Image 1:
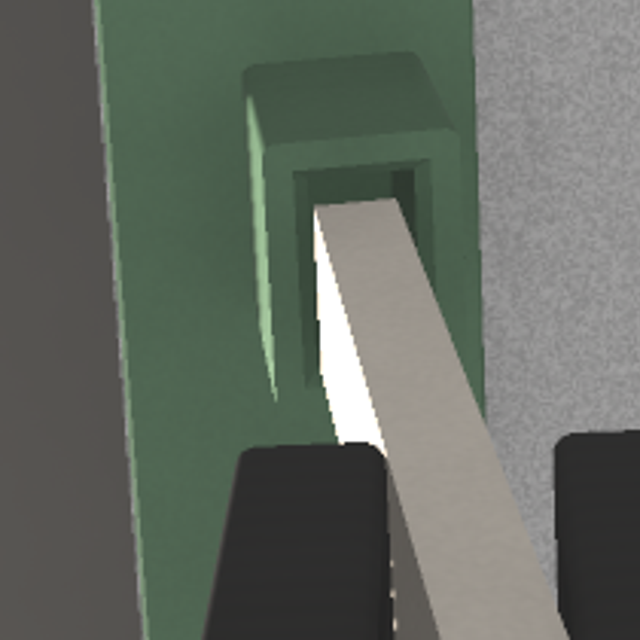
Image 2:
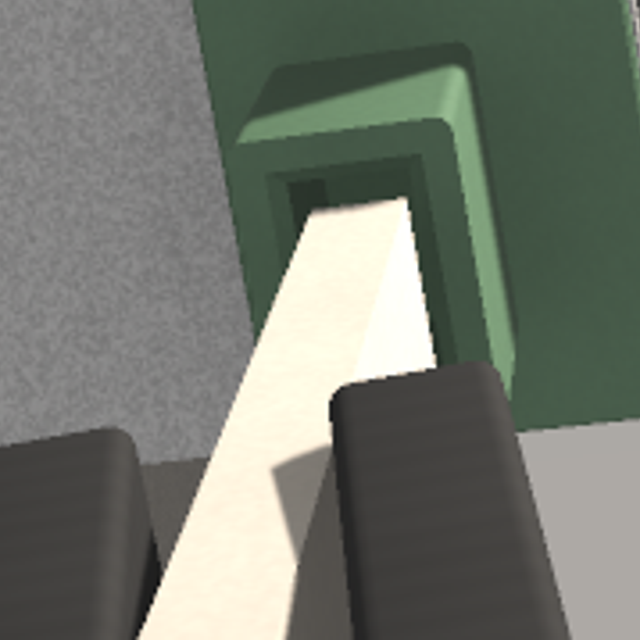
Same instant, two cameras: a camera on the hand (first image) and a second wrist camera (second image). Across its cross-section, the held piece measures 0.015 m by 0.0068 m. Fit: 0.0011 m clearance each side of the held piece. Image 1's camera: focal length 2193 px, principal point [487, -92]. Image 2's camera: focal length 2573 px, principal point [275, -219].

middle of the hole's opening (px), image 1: [367, 275]
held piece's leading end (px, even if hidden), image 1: [357, 282]
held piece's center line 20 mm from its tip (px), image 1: [392, 392]
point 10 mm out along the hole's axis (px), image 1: [384, 326]
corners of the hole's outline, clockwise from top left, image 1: [308, 184], [416, 173], [424, 362], [319, 374]
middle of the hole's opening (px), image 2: [365, 294]
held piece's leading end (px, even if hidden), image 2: [378, 300]
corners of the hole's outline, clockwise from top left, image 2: [284, 188], [407, 172], [447, 400], [325, 414]
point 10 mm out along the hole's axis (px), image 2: [350, 346]
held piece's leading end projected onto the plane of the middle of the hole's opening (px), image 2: [380, 293]
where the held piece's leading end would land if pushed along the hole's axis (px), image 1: [355, 275]
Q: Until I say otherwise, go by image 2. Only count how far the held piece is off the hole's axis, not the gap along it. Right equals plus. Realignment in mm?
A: -1.0 mm
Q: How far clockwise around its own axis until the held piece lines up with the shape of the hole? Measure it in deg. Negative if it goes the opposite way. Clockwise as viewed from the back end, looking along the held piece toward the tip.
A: 0
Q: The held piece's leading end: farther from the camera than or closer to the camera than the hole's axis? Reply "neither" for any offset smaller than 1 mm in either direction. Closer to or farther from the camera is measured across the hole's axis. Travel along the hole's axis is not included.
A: neither
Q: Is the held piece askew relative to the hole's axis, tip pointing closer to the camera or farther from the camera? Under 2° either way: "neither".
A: neither
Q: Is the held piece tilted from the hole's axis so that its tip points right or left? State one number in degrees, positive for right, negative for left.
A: 0
